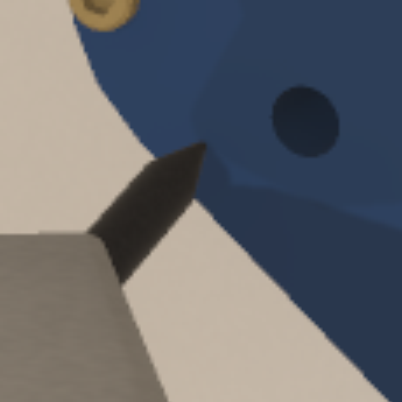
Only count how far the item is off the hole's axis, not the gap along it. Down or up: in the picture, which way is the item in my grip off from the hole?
down

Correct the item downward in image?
No

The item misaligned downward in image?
Yes

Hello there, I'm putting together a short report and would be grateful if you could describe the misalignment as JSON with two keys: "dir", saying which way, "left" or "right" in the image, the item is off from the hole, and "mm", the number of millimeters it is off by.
{"dir": "left", "mm": 6.3}

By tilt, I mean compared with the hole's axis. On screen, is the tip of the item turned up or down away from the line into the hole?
up

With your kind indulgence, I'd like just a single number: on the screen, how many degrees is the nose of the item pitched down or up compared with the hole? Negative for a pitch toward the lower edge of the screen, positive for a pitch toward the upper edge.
+10.1°

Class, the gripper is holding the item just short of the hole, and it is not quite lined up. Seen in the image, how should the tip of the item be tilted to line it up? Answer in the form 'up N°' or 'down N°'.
down 10.1°
